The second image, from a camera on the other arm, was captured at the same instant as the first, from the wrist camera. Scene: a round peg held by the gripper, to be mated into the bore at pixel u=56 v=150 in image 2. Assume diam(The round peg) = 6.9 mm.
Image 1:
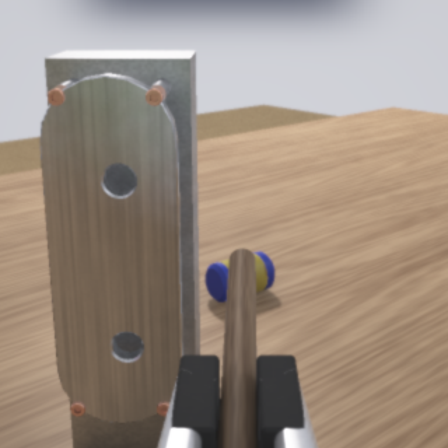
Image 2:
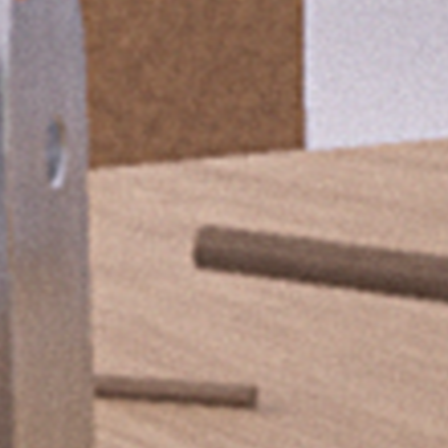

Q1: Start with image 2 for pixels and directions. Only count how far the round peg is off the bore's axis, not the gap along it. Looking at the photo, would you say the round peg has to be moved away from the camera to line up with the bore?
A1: No
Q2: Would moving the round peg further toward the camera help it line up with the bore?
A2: Yes
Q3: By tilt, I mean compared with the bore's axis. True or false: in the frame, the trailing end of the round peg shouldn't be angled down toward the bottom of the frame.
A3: True
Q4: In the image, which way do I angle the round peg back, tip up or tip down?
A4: Tip down
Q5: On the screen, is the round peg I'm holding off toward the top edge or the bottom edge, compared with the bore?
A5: bottom
